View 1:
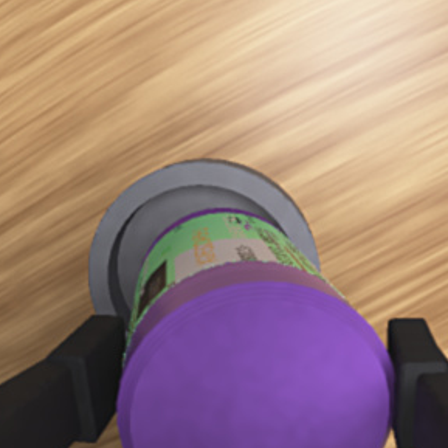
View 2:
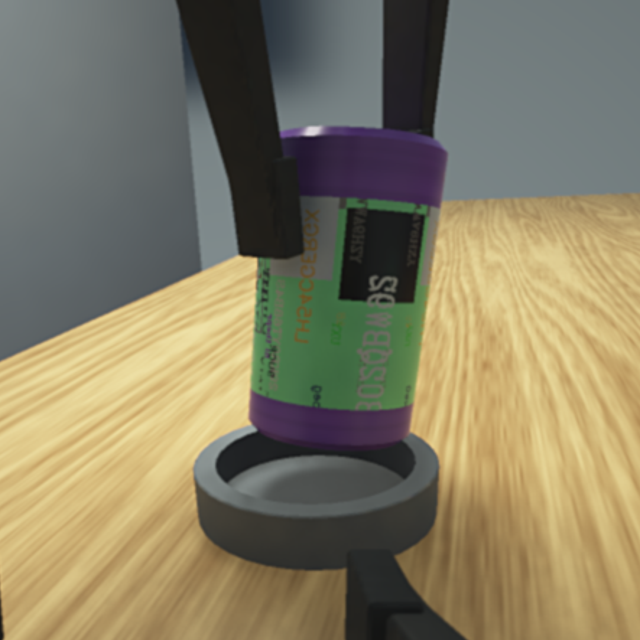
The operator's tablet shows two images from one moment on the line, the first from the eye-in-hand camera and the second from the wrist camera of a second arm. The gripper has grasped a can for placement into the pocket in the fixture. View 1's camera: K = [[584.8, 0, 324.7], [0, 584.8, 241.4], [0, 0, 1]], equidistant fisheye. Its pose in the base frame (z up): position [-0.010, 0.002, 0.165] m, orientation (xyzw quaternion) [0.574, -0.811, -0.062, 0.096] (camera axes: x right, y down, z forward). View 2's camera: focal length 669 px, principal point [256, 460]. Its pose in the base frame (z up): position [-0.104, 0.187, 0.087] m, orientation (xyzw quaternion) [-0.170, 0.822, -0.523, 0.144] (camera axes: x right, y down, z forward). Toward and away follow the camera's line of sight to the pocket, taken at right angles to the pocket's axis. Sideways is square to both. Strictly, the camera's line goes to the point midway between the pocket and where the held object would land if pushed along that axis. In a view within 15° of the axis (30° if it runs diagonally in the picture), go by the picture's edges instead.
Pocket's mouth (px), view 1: [201, 282]
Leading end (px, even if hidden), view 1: [221, 288]
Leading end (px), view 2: [327, 429]
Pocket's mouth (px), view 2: [314, 457]
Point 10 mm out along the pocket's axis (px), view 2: [313, 422]
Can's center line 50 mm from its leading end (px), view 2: [347, 232]
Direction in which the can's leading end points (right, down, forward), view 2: [-0.06, 0.95, 0.30]
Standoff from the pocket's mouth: 6 mm
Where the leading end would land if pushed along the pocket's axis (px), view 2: [327, 450]
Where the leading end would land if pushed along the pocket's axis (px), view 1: [223, 282]

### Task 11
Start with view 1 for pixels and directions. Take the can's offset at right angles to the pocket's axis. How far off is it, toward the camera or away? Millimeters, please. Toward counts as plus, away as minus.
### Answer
+2 mm

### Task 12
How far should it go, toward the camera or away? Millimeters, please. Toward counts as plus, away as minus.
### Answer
-2 mm

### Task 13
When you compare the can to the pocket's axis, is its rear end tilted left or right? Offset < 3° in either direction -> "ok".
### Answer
Right
